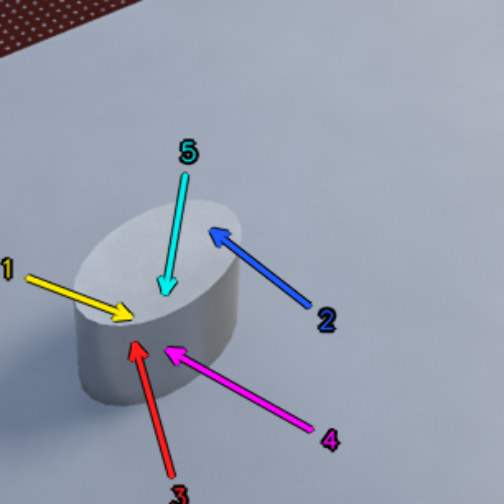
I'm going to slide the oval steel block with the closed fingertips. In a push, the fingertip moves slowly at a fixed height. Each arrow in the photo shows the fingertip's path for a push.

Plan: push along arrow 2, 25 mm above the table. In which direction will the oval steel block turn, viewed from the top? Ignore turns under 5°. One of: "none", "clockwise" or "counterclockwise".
counterclockwise
